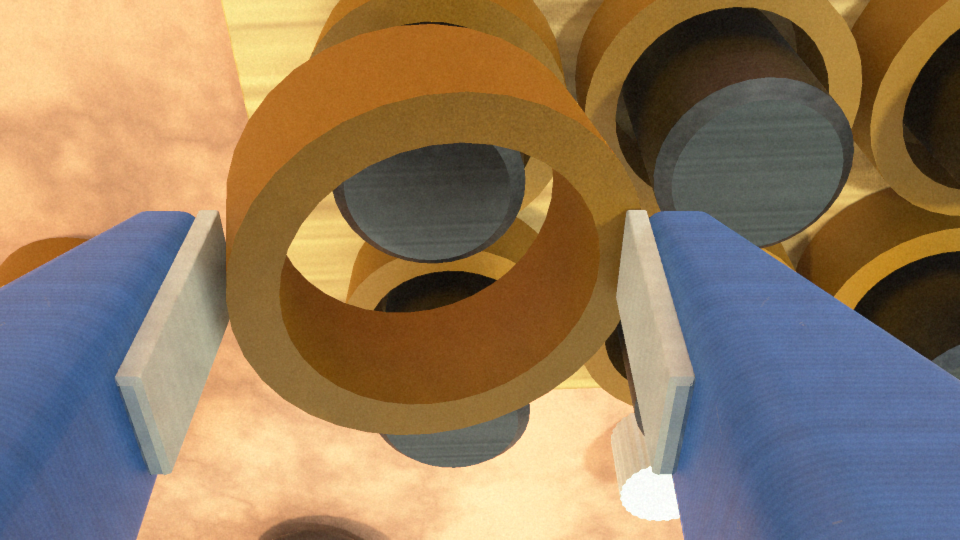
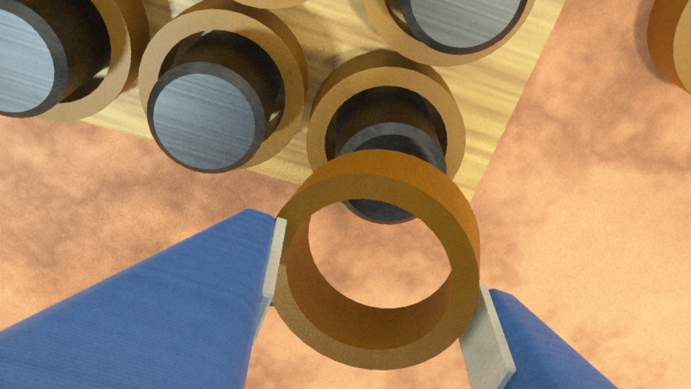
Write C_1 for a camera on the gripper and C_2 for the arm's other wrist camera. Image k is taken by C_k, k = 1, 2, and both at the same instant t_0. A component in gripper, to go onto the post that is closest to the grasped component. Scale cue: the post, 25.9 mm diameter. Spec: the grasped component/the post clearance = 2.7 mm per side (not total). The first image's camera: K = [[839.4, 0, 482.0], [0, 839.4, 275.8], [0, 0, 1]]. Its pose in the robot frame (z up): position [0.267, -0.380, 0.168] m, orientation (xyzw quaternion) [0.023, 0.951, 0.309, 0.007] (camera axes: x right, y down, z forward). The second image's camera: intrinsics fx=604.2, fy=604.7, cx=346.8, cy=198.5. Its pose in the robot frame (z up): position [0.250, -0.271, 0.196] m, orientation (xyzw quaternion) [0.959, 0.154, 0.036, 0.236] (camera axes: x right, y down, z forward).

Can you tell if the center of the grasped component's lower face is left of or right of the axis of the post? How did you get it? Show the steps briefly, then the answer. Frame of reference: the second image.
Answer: Leading end at (380, 242), post at (390, 179)
Gap along the axis ≈ 15.5 mm
Pushed straight on, it lands at (377, 207)
Its miss has a component of 15.9 px left
Scale that way ≈ 4.38 px/mm
Offset = 15.9 / 4.38 = 3.6 mm
Answer: left
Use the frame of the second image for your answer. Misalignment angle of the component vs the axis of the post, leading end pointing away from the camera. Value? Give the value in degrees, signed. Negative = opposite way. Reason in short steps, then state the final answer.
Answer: Leading end at (380, 242)
10 mm back along its center line: (372, 264)
If it were straight, that would be at (383, 269)
The difference has a component of 5.8 px towards the camera
At about 4.3 px/mm, that's 5.8 / 4.3 = 1.3 mm
Its back end leans asin(1.3 / 10) = 7° that way, so its leading end points away from the camera
Answer: 7
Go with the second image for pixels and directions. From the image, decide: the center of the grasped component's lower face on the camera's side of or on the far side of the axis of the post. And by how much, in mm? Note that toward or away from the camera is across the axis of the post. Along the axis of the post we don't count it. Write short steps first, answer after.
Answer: The second image: leading end at (380, 242), post at (390, 179)
The first image: leading end at (417, 202), post at (427, 191)
Let g be the gap along the axis, d the offset away from the second image's camera, and s the offset to the right in the second image
s ≈ -3.6 mm
In the second image it looks 12.8 mm out along the axis: 0.44 g + 0.9 d + 0.03 s = 12.8
In the first image it looks 1.3 mm out along the axis: 0.51 g - 0.7 d + 0.5 s = 1.3
Solving: g = 15.4 mm, d = 6.8 mm
Answer: 6.8 mm to the far side
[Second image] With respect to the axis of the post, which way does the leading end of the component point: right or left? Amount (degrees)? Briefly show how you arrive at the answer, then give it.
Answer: Leading end at (380, 242)
10 mm back along its center line: (372, 264)
If it were straight, that would be at (383, 269)
The difference has a component of 10.0 px left
At about 5.16 px/mm, that's 10.0 / 5.16 = 1.9 mm
Its back end leans asin(1.9 / 10) = 11° that way, so its leading end points right
Answer: 11° right
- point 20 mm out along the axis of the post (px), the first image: (418, 282)
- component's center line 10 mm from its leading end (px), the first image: (434, 254)
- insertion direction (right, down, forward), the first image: [0.00, -0.59, 0.81]
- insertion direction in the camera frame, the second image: [0.00, -0.46, 0.89]
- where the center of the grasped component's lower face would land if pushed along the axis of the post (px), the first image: (425, 138)
